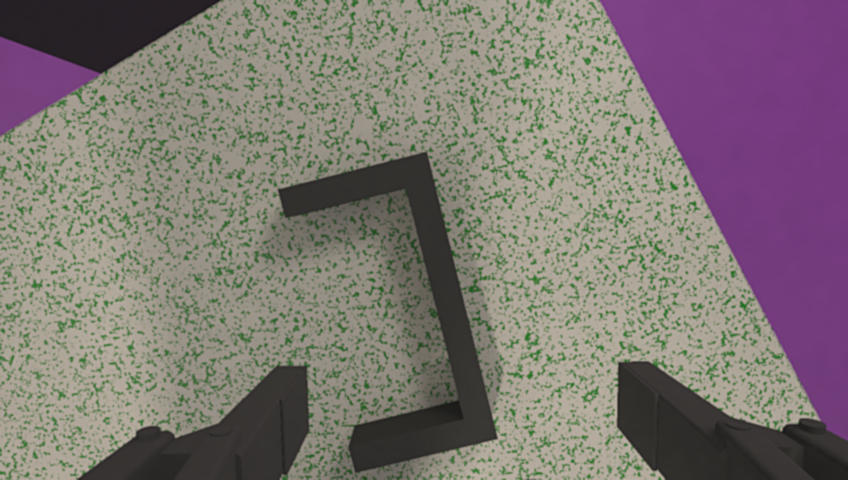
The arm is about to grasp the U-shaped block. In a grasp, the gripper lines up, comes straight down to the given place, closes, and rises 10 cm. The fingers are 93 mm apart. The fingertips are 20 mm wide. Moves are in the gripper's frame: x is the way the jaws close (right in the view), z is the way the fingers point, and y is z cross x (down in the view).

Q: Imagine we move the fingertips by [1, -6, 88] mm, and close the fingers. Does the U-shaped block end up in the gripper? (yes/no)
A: no

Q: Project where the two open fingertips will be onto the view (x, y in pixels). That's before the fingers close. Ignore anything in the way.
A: [351, 311] and [549, 309]
